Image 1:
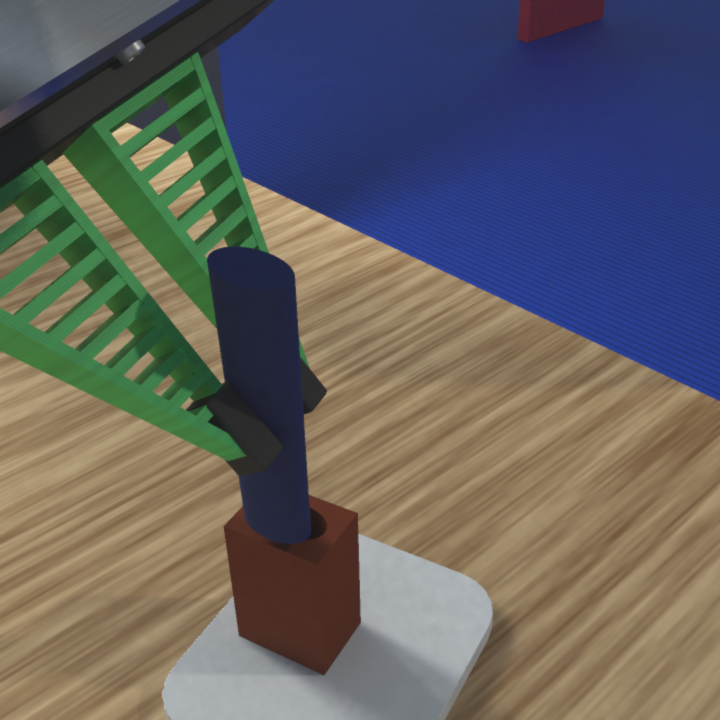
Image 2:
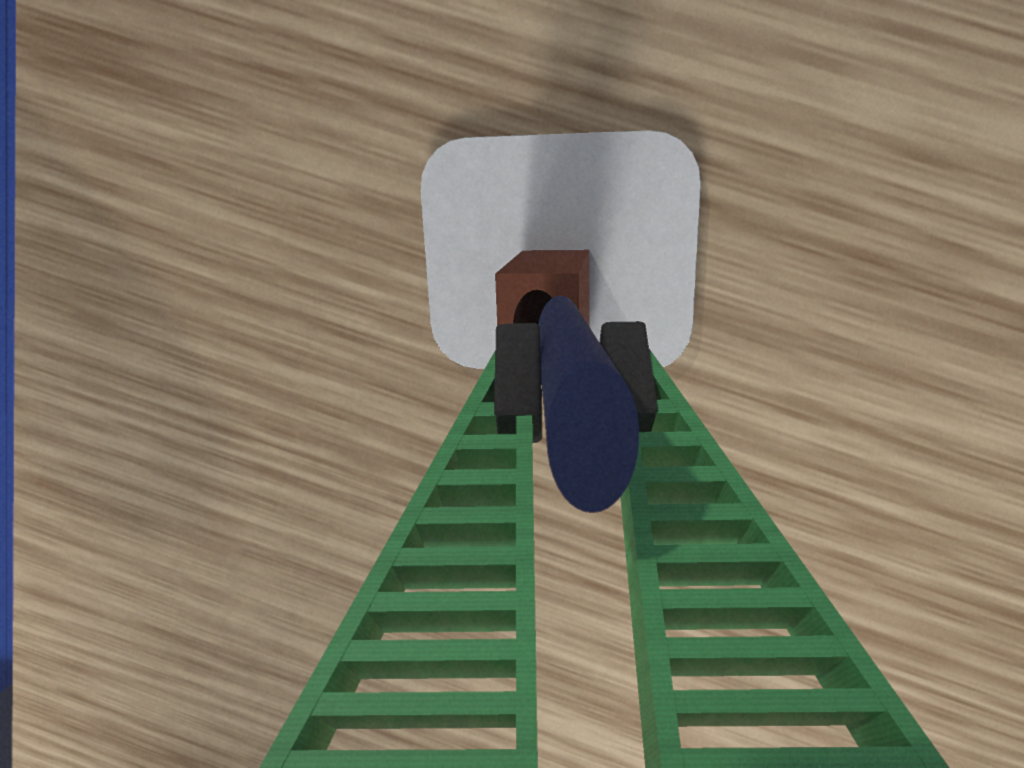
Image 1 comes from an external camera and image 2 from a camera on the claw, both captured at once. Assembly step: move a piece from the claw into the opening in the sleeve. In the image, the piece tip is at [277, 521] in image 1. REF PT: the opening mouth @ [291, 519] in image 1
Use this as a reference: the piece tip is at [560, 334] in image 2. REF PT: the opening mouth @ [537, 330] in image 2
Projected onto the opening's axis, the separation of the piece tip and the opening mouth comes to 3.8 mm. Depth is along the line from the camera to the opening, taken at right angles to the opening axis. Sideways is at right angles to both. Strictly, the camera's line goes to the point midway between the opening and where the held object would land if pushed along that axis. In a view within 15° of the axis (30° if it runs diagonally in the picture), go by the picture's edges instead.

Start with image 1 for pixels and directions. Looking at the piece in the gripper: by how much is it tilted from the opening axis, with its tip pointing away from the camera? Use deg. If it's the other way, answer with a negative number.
10.4
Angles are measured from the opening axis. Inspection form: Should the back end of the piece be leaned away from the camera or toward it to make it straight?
The back end should be leaned 10.4° away from the camera.
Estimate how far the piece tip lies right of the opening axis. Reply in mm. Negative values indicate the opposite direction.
-3.0
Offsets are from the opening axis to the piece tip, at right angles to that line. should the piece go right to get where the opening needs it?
yes
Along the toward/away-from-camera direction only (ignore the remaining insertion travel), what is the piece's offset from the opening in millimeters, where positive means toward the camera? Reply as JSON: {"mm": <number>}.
{"mm": 4.2}
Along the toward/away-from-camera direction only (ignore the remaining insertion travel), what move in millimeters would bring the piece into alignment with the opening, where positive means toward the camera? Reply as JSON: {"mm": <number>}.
{"mm": -4.2}
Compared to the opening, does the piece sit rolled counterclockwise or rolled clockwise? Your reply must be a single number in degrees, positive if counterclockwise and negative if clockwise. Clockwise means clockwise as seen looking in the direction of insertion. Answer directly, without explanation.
0.0
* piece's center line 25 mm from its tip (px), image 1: [269, 445]
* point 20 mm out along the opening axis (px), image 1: [285, 448]
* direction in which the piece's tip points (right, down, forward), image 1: [0.00, 0.71, 0.70]
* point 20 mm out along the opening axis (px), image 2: [522, 357]
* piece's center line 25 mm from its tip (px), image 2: [567, 357]
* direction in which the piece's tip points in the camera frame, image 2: [0.02, -0.22, 0.98]
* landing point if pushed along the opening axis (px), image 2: [562, 329]
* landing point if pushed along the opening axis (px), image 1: [278, 534]
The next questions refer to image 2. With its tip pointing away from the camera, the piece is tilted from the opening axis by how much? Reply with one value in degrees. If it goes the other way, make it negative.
9.0
